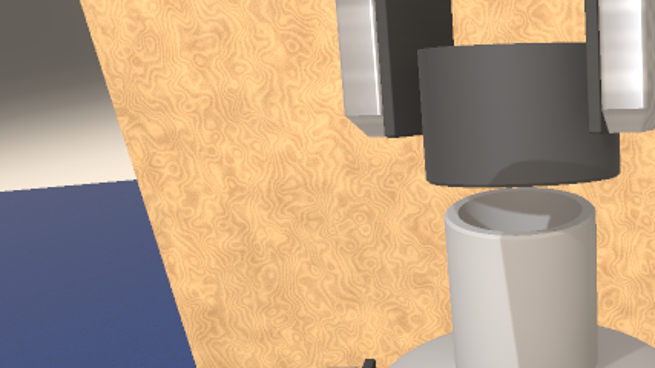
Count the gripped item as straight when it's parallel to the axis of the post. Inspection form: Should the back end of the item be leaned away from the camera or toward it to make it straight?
The back end should be leaned 12.6° toward the camera.
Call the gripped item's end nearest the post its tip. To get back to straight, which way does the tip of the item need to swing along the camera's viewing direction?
Away from the camera
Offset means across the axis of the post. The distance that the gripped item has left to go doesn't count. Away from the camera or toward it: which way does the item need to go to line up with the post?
away
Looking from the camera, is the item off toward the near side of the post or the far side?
Near side
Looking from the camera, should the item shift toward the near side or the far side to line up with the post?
Far side
